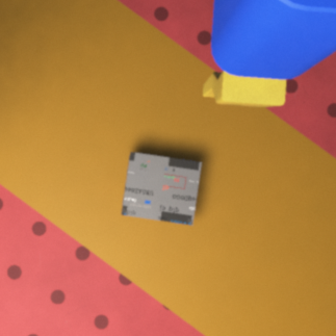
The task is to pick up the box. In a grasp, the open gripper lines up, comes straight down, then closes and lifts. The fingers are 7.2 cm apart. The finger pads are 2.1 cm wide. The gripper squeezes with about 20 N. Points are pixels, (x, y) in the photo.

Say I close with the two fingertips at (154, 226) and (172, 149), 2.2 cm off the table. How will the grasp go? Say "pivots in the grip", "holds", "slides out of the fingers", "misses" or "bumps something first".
holds
